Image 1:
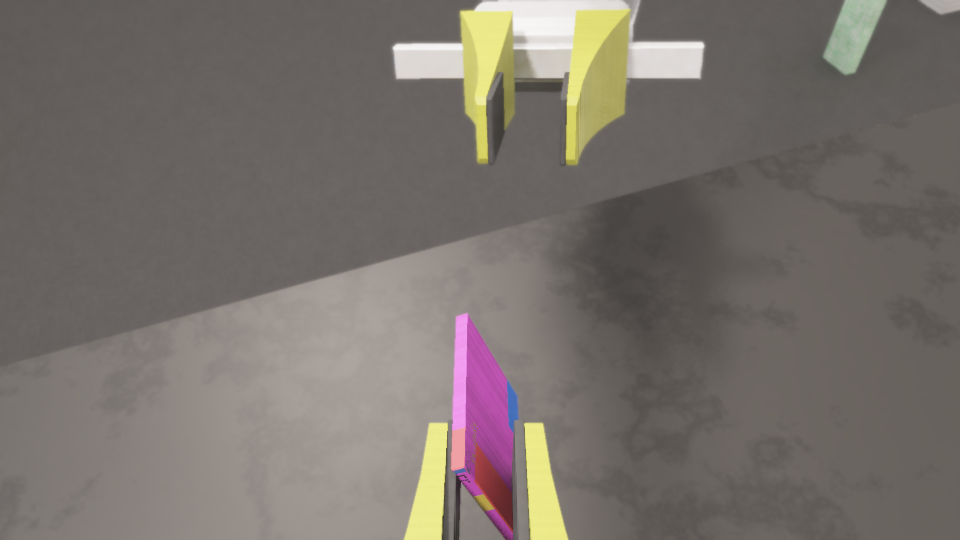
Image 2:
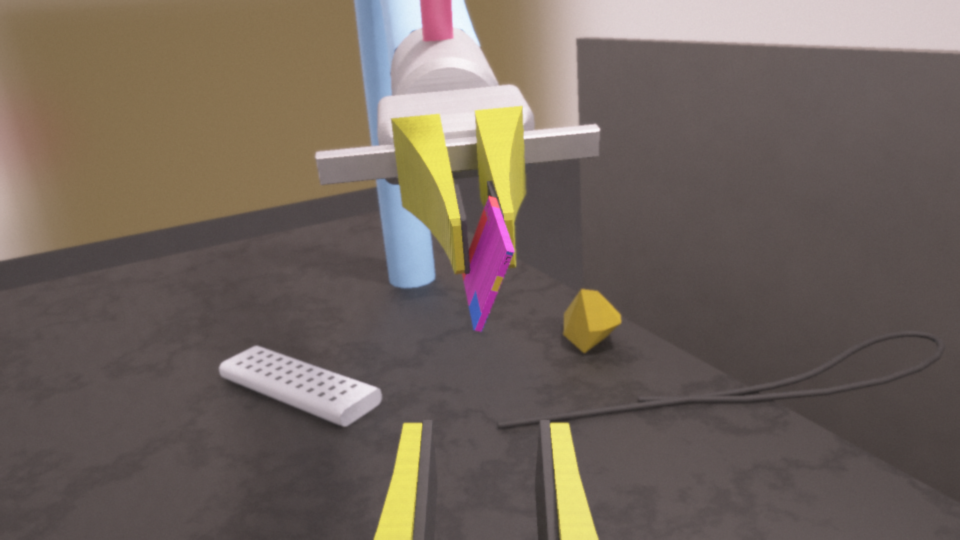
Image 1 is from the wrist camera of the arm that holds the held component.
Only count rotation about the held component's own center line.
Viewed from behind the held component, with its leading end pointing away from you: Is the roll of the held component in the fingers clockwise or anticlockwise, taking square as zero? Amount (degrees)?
anticlockwise, 23°
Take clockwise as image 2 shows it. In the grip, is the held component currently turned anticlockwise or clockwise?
clockwise
